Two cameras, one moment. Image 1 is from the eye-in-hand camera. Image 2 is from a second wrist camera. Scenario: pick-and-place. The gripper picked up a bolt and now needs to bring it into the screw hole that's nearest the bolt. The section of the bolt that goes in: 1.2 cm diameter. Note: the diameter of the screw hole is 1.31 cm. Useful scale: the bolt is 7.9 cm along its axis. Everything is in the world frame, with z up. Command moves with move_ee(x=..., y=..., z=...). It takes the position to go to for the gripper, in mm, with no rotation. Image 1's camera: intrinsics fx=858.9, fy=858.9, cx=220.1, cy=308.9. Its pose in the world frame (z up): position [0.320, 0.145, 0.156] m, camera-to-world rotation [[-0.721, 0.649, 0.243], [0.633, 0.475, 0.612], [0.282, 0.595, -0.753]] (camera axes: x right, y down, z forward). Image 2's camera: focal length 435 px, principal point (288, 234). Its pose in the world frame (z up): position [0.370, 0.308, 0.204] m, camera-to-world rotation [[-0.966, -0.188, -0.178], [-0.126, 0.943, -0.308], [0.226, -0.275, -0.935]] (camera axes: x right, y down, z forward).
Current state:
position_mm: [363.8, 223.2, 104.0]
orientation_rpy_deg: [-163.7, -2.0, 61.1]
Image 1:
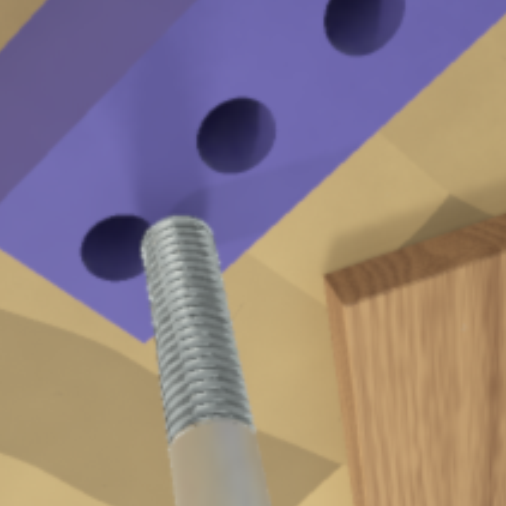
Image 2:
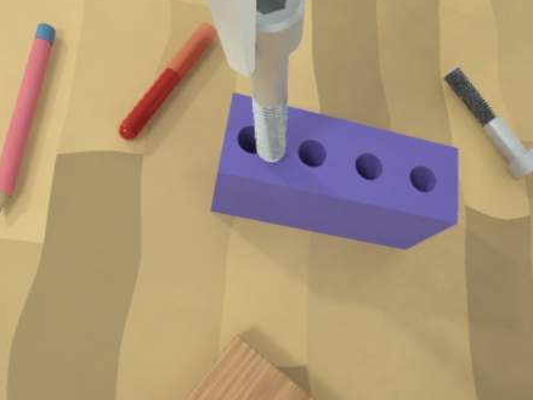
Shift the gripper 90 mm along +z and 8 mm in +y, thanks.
move_ee(x=363.8, y=231.2, z=194.0)
